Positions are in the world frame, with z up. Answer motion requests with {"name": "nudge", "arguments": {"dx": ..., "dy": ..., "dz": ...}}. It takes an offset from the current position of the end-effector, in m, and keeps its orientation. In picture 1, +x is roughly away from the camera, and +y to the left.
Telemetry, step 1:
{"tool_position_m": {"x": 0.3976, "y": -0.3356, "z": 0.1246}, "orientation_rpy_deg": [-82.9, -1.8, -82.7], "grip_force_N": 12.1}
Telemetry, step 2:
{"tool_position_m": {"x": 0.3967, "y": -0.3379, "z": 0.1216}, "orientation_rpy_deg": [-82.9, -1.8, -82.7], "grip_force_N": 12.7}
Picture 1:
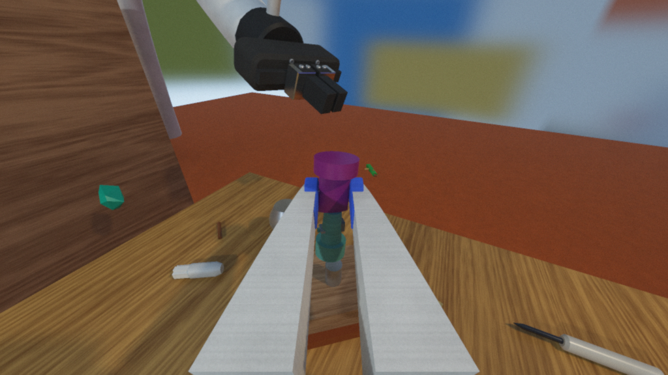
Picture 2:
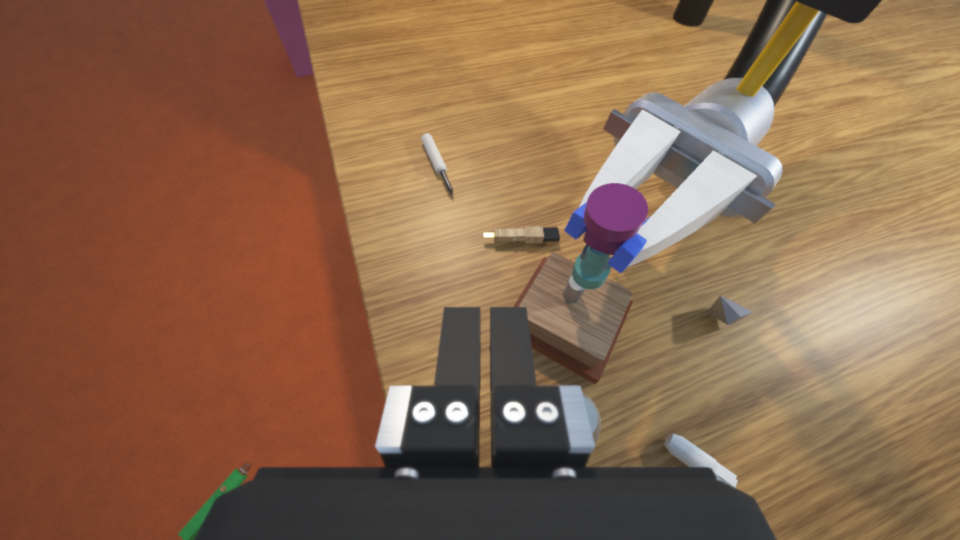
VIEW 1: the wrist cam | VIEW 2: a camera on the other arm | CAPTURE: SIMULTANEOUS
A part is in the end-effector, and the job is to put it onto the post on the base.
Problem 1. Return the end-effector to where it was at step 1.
{"name": "nudge", "arguments": {"dx": 0.0009, "dy": 0.0023, "dz": 0.0030}}

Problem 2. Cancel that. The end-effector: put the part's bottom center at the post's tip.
{"name": "nudge", "arguments": {"dx": 0.0011, "dy": -0.0035, "dz": -0.0155}}

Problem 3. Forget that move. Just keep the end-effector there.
{"name": "nudge", "arguments": {"dx": 0.0000, "dy": 0.0000, "dz": 0.0000}}
